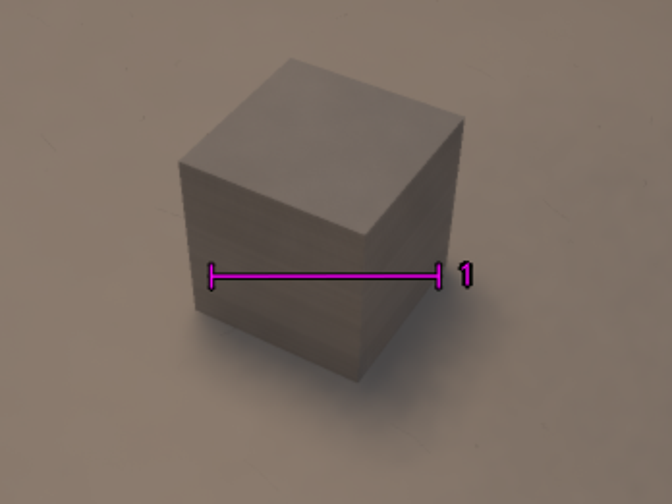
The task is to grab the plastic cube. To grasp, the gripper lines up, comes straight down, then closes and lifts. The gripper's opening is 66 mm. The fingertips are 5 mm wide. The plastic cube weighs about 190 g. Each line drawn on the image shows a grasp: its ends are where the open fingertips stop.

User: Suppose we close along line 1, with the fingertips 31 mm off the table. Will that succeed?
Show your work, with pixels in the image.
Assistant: Open fingertips: (211, 276) and (438, 276)
Way in: clear.
The fingers overlap it by 29 mm from their tips.
They meet a corner or a slope.
That's too steep for friction to hold.
Answer: No
